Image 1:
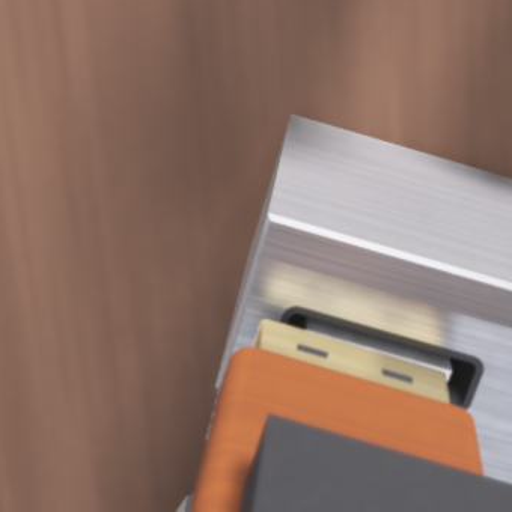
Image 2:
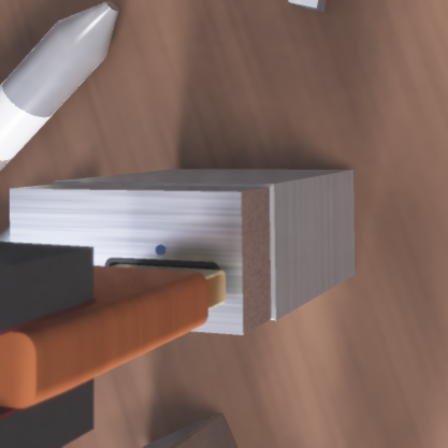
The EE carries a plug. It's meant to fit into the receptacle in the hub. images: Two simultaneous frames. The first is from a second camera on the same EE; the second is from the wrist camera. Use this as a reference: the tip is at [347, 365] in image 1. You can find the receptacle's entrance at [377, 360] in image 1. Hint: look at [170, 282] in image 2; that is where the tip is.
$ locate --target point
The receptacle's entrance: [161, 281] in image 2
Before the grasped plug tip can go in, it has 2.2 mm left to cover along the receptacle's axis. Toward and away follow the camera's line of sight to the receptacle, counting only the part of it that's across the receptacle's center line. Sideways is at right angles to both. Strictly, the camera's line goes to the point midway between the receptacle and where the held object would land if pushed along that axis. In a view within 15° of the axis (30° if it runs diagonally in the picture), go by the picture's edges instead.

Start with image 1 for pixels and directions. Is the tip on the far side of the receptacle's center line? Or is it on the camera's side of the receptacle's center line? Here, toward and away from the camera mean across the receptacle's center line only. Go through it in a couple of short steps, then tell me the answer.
Image 1: tip at [347, 365], receptacle at [377, 360]
Image 2: tip at [170, 282], receptacle at [161, 281]
Let g be the gap along the axis, d the offset away from image 1's camera, and s the offset to the right in image 1
s ≈ -3.6 mm
In image 1 it looks 0.5 mm out along the axis: 0.53 g + 0.85 d + 0.02 s = 0.5
In image 2 it looks -1.4 mm out along the axis: 0.62 g - 0.03 d + 0.78 s = -1.4
Solving: g = 2.2 mm, d = -0.7 mm
So: camera's side
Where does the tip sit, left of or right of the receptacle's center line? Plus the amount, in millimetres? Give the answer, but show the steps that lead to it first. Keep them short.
Tip at [347, 365], receptacle at [377, 360]
Gap along the axis ≈ 2.2 mm
Pushed straight in, it lands at [347, 354]
Its miss has a component of 29.5 px left
Scale that way ≈ 8.14 px/mm
Offset = 29.5 / 8.14 = 3.6 mm
So: left, 3.6 mm
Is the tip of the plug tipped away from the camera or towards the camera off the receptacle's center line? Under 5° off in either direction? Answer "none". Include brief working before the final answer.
If it were straight, the plug would be seen about 32° from end-on
It's seen about 33° from end-on
Its tail end leans 33 - 32 = 1° away from the camera, so its tip points towards the camera
So: none
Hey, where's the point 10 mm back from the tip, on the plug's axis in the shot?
[346, 416]
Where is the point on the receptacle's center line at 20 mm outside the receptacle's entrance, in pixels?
[380, 468]
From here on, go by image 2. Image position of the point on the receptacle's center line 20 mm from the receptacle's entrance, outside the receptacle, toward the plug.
[82, 308]
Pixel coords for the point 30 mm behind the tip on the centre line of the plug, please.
[38, 329]
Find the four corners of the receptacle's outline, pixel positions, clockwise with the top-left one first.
[108, 261], [216, 267], [216, 301], [109, 294]
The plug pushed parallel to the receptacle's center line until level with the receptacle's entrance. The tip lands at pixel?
[178, 280]
